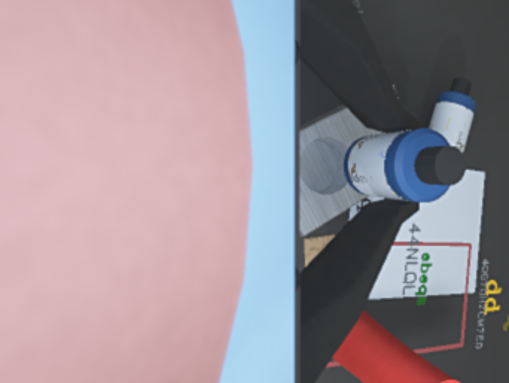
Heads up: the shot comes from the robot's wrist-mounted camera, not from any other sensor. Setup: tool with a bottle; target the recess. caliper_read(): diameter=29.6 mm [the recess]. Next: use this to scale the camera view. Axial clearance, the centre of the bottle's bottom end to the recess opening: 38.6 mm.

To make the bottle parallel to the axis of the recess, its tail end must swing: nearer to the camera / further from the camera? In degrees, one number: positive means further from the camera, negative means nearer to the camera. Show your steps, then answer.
If it were straight, the bottle would be seen about 27° from end-on
It's seen about 27° from end-on
Its tail end leans 27 - 27 = 0°
=> 0

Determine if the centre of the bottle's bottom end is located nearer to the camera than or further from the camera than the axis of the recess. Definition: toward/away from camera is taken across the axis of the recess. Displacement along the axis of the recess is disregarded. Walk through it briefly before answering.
Leading end at (369, 165), recess at (327, 165)
Gap along the axis ≈ 38.6 mm
Pushed straight in, it lands at (335, 165)
Its miss has a component of 8.3 px further from the camera
Scale that way ≈ 1.81 px/mm
Offset = 8.3 / 1.81 = 4.6 mm
=> Further
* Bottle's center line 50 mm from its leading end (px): (435, 165)
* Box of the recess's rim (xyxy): [299, 137, 353, 194]
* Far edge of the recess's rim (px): (353, 165)
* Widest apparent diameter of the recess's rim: 57 px
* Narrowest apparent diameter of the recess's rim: 54 px
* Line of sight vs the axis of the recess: 22°
